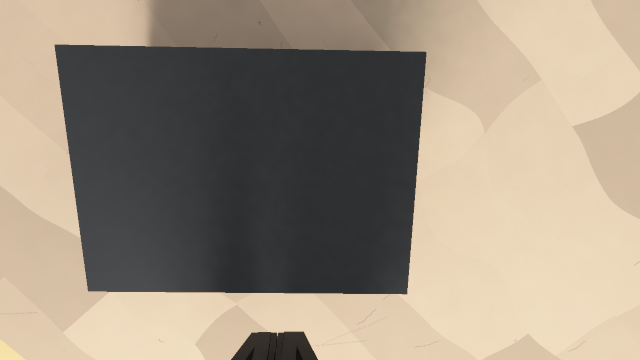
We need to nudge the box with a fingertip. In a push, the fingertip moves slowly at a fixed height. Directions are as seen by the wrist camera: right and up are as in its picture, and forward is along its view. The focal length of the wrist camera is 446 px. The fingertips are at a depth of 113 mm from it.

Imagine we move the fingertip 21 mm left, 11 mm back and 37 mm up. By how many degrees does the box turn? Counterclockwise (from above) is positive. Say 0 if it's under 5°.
-17

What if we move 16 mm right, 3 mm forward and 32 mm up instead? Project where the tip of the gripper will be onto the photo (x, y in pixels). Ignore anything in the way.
(341, 224)

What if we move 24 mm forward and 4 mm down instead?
(285, 334)
